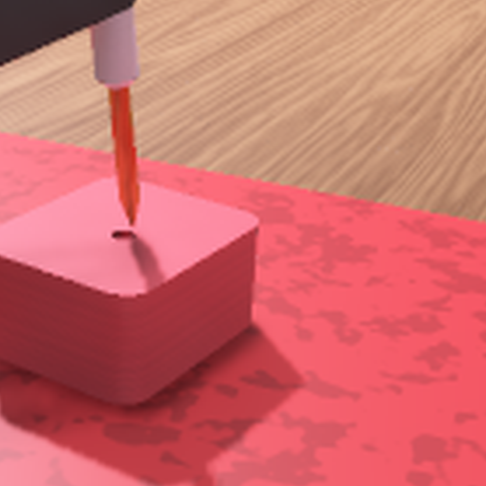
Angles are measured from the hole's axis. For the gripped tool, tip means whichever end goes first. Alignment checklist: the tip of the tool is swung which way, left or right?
right
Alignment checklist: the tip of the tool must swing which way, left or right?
left
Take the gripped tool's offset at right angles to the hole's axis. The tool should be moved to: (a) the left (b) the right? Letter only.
a
